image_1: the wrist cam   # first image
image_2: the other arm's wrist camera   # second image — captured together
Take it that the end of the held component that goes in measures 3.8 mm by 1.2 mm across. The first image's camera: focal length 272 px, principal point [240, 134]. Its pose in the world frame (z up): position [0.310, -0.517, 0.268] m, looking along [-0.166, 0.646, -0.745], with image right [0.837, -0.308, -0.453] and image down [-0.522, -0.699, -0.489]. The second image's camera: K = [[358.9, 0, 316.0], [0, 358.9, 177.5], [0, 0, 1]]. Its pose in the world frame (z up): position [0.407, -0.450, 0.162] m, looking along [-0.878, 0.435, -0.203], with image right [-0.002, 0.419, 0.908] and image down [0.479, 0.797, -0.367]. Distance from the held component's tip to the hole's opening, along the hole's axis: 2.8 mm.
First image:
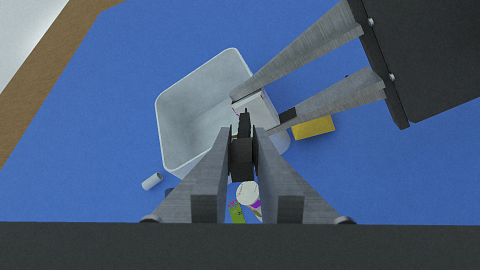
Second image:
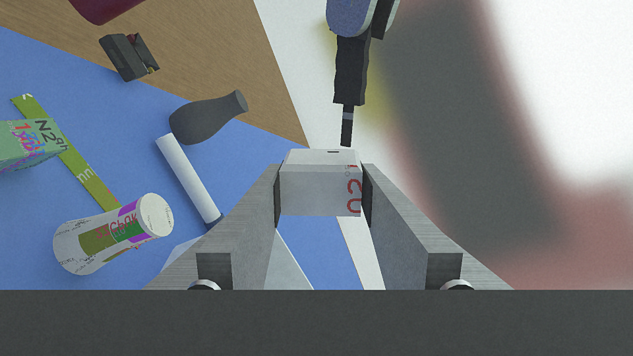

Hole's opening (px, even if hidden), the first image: [245, 115]
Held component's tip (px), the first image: [246, 110]
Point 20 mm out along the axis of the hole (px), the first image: [245, 131]
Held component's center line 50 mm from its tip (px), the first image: [243, 152]
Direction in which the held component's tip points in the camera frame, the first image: [0.05, -0.46, 0.89]
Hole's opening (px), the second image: [333, 151]
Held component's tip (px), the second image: [345, 146]
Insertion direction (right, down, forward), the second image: [0.00, 0.93, 0.36]
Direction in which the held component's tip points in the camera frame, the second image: [-0.05, 0.93, 0.36]
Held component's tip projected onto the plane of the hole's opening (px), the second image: [345, 154]
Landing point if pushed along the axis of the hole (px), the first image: [246, 108]
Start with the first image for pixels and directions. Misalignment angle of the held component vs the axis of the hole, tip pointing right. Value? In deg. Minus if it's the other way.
1
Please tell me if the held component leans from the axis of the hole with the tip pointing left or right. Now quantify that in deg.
Right, 1 degree
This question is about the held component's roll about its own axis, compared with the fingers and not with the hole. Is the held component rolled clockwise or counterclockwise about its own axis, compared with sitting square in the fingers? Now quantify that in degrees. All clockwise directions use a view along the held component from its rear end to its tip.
Hard to tell from this view: probably between 23 degrees clockwise and 15 degrees counterclockwise. I'd look again from closer, or from another side.
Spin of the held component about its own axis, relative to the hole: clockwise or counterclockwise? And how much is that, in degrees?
Can't tell exactly from this view: somewhere between 46 degrees clockwise and 8 degrees clockwise. A closer look or another angle would help.
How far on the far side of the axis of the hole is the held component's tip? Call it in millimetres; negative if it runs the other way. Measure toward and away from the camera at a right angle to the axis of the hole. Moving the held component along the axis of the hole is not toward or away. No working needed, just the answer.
-5.0
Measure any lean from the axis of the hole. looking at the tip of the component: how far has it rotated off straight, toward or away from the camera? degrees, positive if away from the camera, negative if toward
+3°
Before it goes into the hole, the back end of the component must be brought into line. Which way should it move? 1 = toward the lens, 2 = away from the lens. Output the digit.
2
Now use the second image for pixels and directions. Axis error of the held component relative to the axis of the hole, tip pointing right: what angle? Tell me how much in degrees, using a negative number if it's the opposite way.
-3
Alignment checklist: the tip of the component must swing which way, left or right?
right
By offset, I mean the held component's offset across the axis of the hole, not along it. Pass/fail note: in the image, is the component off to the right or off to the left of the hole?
Off to the right
